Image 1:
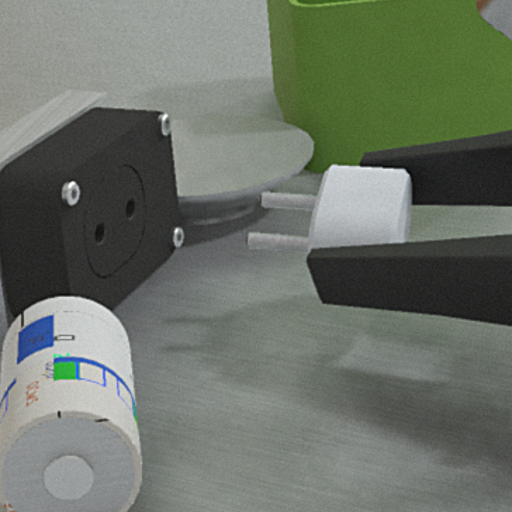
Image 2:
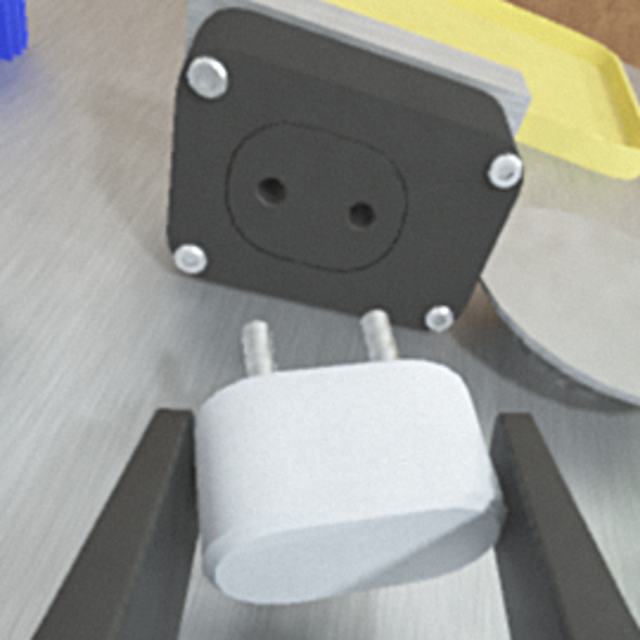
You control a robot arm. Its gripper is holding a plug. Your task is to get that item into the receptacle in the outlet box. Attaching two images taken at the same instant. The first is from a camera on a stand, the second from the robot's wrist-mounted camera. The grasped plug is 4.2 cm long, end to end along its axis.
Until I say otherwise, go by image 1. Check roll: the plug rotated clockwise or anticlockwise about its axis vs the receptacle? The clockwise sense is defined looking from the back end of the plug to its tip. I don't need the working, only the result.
Anticlockwise

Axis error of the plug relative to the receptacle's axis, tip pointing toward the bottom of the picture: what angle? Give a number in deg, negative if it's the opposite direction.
+1

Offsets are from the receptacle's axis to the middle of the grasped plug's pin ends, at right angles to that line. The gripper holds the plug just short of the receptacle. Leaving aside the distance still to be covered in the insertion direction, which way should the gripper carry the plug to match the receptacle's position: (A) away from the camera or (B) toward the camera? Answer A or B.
A

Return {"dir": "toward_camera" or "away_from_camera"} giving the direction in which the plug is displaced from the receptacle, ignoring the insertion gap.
{"dir": "toward_camera"}

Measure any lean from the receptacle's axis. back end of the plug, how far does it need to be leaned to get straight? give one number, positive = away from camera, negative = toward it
-11°
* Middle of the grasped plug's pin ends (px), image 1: (254, 219)
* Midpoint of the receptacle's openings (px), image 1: (115, 221)
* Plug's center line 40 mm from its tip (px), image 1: (394, 229)
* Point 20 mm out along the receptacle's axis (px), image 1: (176, 227)
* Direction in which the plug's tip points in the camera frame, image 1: [-0.98, -0.07, 0.21]
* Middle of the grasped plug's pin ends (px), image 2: (316, 324)
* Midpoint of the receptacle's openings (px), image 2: (317, 204)
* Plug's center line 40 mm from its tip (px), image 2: (359, 542)
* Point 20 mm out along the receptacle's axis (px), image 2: (314, 258)
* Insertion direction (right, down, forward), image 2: [-0.05, -0.77, 0.64]
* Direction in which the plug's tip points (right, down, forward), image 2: [-0.21, -0.82, 0.53]
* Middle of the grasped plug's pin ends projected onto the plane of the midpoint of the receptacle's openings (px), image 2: (323, 183)
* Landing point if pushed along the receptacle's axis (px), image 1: (114, 206)

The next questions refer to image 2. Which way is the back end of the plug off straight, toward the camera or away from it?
Away from the camera, by 5°.

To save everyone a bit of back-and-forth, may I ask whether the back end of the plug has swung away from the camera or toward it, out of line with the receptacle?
Away

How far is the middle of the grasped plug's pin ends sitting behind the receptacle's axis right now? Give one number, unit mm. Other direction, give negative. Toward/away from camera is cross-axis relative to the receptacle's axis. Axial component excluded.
-4.6

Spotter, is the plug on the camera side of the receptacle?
Yes
